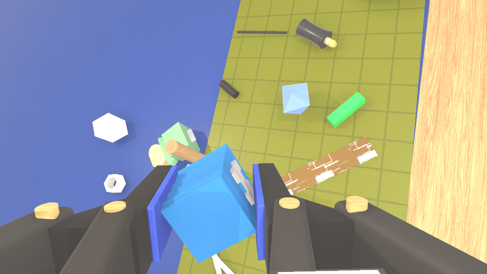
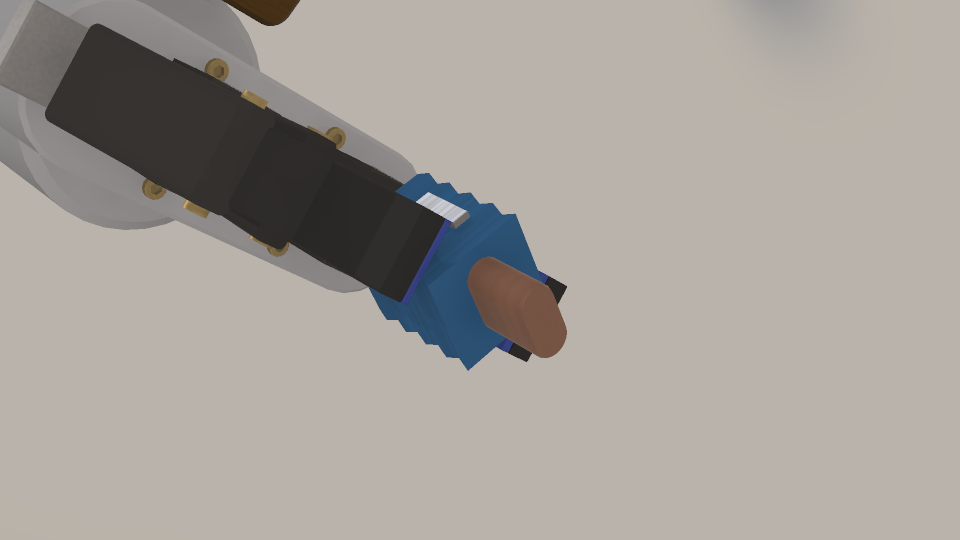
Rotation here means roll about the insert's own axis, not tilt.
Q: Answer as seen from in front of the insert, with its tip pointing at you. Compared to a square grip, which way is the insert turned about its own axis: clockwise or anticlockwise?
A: Clockwise

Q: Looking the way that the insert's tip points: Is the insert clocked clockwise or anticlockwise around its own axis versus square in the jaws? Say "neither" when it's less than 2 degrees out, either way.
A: Anticlockwise
